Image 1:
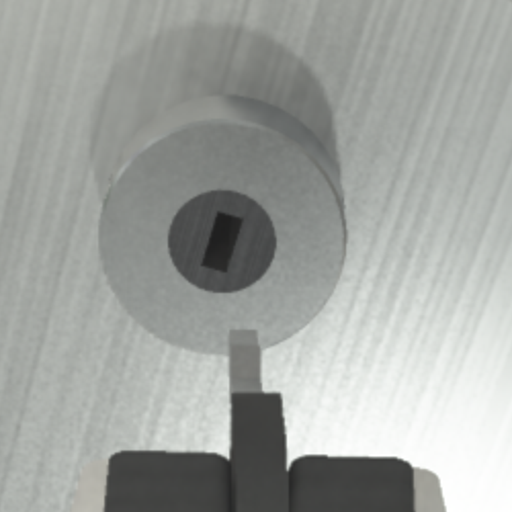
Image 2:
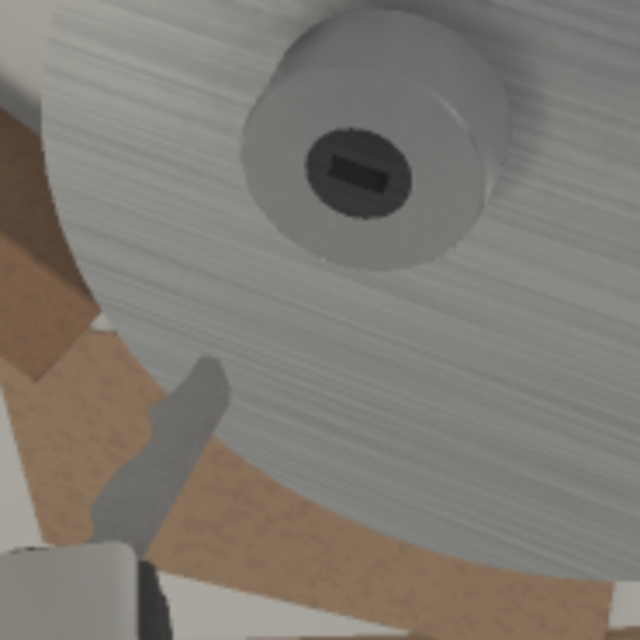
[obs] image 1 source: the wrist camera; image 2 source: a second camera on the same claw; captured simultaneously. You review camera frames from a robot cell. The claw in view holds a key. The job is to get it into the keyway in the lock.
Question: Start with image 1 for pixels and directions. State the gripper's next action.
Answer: Tilt the key's tail end 2.7° left, pivoting on its tip. Turn it 15.5° clockwise, as seen from its tail end. Shift the key 3 mm left and 3 mm away from the camera. Then push it straight in.
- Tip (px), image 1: [242, 339]
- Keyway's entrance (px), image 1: [222, 242]
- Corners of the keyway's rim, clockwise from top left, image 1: [217, 211], [243, 218], [226, 272], [200, 265]
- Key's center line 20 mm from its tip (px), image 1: [248, 430]
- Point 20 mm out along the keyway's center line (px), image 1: [216, 305]
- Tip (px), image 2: [210, 366]
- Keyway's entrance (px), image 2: [358, 174]
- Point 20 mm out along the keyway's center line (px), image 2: [297, 288]
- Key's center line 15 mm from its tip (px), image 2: [152, 467]
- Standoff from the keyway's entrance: 36 mm
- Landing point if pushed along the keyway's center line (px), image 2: [330, 149]
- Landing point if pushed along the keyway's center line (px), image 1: [249, 217]
